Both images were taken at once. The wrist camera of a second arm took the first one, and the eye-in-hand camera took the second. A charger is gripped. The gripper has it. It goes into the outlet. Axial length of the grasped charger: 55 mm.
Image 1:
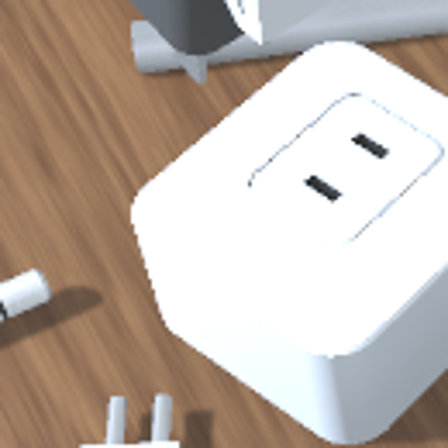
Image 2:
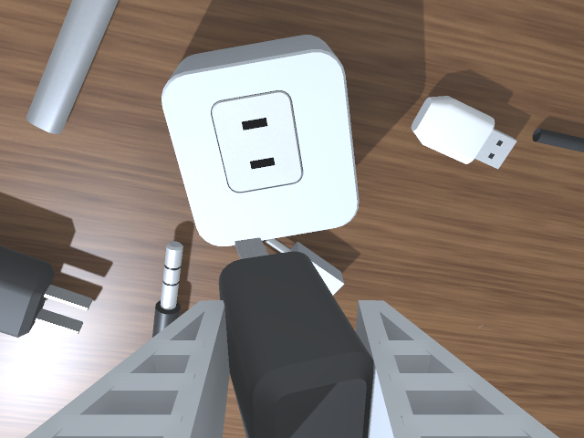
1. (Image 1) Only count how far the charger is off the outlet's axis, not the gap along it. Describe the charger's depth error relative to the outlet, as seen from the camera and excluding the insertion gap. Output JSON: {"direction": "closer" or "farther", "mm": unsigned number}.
{"direction": "closer", "mm": 6.0}

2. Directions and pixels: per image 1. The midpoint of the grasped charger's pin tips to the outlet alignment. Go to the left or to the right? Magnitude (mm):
16.8 mm right

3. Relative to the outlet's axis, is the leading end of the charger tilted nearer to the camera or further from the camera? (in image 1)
further

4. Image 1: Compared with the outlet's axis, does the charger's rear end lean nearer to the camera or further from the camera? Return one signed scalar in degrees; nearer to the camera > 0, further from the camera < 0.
11

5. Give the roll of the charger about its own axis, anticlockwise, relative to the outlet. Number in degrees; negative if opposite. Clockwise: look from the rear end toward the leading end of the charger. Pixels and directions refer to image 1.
-9

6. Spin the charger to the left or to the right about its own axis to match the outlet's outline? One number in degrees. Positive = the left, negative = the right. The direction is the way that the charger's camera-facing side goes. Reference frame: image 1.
-9

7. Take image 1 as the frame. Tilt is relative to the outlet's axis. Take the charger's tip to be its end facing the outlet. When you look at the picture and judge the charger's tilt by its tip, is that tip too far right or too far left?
The tip is too far left.

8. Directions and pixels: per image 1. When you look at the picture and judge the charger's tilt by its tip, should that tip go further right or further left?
The tip should go further right.
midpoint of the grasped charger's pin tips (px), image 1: [223, 50]
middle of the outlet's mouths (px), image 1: [347, 166]
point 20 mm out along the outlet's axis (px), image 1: [336, 91]
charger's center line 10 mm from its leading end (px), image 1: [223, 14]
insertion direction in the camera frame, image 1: [-0.03, 0.55, 0.83]
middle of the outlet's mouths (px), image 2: [258, 143]
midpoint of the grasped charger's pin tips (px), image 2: [248, 263]
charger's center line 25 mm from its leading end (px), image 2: [273, 323]
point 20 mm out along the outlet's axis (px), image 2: [259, 168]
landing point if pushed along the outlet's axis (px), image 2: [249, 196]
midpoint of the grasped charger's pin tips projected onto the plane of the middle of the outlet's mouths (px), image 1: [257, 207]

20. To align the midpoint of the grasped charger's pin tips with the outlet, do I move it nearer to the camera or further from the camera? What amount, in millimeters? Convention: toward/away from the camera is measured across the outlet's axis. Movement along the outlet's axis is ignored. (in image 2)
17.7 mm nearer
